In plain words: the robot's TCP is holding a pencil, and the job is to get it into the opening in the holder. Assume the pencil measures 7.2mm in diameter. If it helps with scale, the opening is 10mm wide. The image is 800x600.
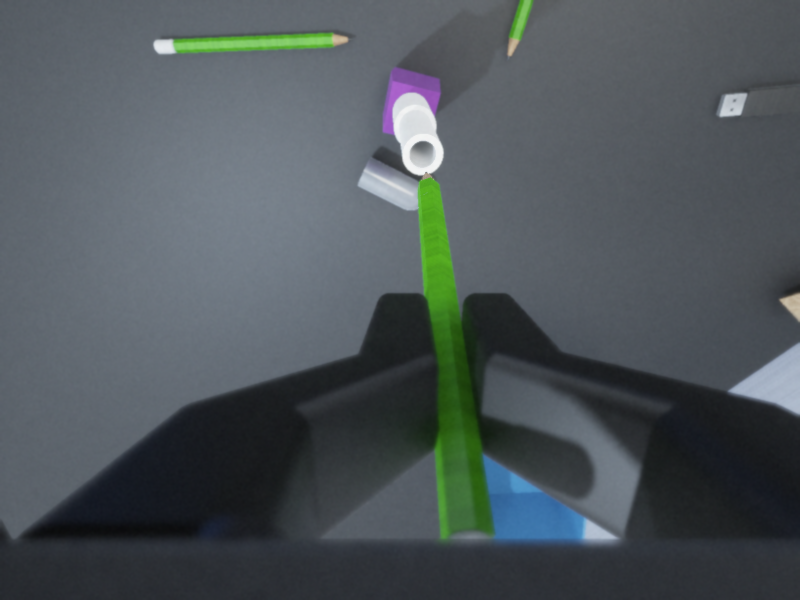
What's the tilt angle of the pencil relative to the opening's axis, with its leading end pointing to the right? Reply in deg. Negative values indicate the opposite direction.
4
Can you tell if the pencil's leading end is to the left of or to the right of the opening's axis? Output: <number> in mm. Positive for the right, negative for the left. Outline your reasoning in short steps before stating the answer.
Leading end at (426, 172), opening at (422, 154)
Gap along the axis ≈ 20.1 mm
Pushed straight in, it lands at (421, 154)
Its miss has a component of 1.2 px to the left
Scale that way ≈ 2.72 px/mm
Offset = 1.2 / 2.72 = 0.4 mm
Final answer: -0.4
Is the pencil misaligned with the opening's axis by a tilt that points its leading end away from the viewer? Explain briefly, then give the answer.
If it were straight, the pencil would be seen about 19° from end-on
It's seen about 24° from end-on
Its back end leans 24 - 19 = 5° away from the viewer, so its leading end points toward the viewer
Final answer: no
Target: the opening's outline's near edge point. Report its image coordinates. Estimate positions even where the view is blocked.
(419, 141)
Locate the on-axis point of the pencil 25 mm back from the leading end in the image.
(430, 209)
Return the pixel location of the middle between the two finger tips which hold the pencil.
(444, 337)
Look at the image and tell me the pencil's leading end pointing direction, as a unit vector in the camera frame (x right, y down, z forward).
[0.00, -0.65, 0.76]
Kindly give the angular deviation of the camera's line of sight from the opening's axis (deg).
17°
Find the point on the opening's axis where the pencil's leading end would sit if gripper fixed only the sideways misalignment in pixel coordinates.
(427, 172)
